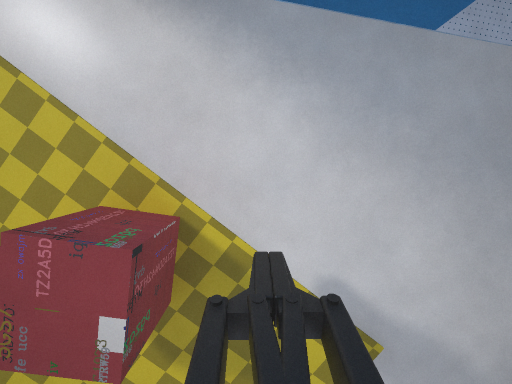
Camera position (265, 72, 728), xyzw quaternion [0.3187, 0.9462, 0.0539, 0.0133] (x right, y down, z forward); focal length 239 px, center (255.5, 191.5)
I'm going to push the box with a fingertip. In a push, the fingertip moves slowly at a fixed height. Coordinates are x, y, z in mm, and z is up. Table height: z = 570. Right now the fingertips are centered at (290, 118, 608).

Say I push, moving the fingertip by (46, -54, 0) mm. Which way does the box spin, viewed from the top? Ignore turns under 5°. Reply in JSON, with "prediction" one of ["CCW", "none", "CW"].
{"prediction": "CCW"}

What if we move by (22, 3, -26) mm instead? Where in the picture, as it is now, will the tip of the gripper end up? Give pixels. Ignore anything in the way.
(241, 271)
